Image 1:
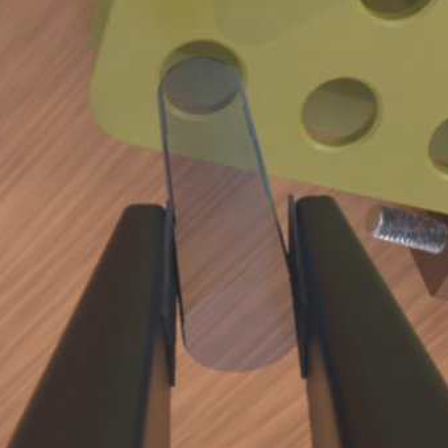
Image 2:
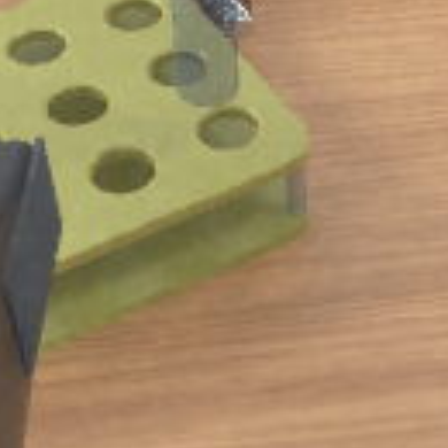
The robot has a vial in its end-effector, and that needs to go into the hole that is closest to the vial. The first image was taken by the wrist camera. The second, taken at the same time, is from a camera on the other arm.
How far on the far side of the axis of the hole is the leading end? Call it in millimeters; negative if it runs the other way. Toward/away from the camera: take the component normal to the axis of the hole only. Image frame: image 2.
-5.9

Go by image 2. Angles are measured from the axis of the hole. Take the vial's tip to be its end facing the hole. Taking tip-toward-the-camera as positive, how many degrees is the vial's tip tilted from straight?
2 degrees

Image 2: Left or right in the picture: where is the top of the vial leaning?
Right

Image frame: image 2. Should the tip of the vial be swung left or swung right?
It should be swung right.
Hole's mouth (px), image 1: (201,80)
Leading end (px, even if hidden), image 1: (200,92)
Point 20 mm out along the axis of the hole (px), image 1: (213,137)
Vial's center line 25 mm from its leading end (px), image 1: (217,184)
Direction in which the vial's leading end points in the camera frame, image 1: [-0.17, -0.59, 0.79]
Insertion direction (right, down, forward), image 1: [-0.17, -0.56, 0.81]
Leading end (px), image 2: (208,90)
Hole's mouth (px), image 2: (228,126)
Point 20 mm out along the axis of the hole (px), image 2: (223,64)
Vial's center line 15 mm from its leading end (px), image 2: (205,38)
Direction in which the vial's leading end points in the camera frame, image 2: [-0.05, 0.78, 0.63]
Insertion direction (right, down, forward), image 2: [-0.02, 0.76, 0.65]
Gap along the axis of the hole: 17.3 mm
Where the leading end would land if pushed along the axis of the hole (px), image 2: (213,144)
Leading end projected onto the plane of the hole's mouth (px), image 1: (191,46)
